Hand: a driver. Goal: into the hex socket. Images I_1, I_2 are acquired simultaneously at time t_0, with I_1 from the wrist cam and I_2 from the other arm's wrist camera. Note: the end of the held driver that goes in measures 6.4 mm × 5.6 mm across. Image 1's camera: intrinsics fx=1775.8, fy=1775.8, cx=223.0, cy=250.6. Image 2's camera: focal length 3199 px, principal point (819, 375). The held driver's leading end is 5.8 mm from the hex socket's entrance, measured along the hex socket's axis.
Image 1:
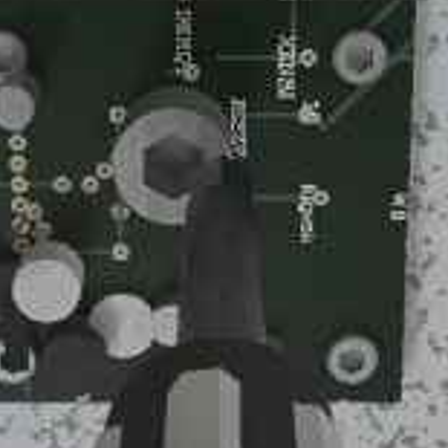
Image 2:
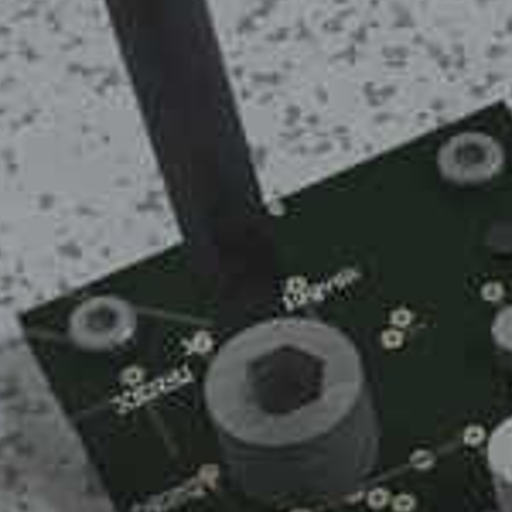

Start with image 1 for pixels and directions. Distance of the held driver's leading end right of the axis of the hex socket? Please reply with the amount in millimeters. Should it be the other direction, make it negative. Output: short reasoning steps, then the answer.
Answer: Tip at (221, 185), hex socket at (173, 167)
Gap along the axis ≈ 5.8 mm
Pushed straight in, it lands at (221, 167)
Its miss has a component of 47.9 px right
Scale that way ≈ 10.39 px/mm
Offset = 47.9 / 10.39 = 4.6 mm
Answer: 4.6
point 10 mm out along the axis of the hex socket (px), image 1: (170, 198)
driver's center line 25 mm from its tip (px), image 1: (220, 277)
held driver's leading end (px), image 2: (244, 290)
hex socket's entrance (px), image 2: (283, 380)
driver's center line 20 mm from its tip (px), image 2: (189, 112)
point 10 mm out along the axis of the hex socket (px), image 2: (258, 298)
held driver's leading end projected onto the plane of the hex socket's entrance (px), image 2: (259, 337)
